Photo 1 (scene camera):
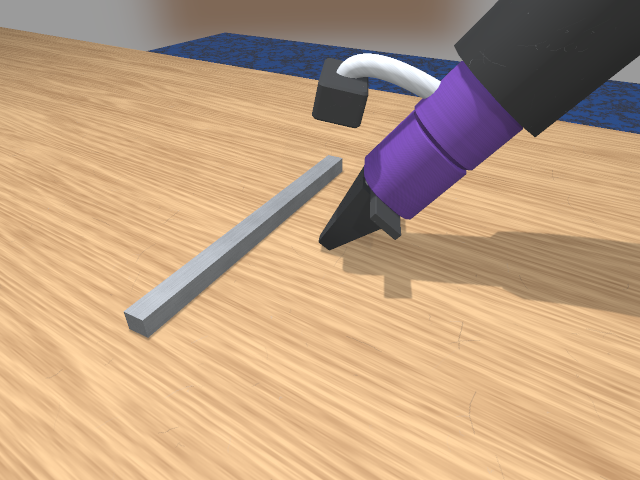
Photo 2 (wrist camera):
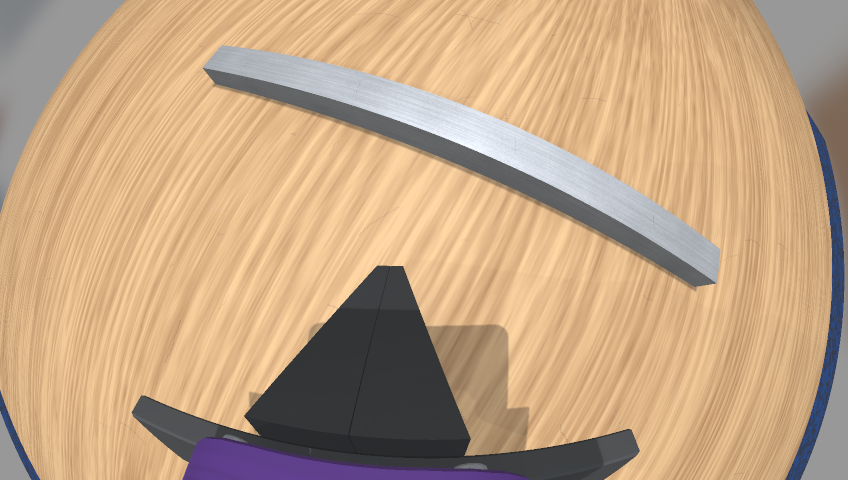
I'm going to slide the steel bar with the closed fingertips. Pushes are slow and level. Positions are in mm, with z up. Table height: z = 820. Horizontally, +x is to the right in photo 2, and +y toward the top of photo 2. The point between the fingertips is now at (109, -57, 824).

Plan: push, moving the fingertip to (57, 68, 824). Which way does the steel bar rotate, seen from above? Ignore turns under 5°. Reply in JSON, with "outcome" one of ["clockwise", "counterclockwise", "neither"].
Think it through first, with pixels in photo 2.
The push goes from (391, 278) to (306, 31).
In photo 2, it goes mostly up.
The center of mass is at (452, 131). Projected to the push's height, it's at (451, 135).
The push's line passes left of the center of mass.
Pushing up, left of the center of mass, turns it clockwise.
Answer: {"outcome": "clockwise"}

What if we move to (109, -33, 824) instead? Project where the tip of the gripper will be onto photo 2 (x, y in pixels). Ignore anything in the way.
(392, 210)

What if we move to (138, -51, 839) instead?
(488, 251)

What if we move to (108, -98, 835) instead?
(385, 408)

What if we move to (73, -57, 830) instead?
(285, 274)

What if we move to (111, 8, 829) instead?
(402, 105)
